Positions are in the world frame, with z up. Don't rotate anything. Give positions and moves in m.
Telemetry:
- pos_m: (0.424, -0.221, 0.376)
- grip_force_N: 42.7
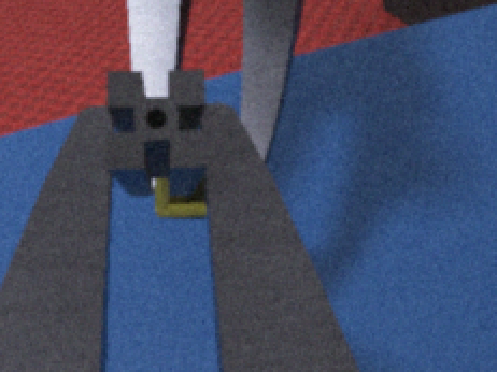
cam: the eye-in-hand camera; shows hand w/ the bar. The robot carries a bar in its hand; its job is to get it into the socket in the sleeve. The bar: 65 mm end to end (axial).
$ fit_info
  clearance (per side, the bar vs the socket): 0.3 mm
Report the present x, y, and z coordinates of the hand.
(0.424, -0.221, 0.376)
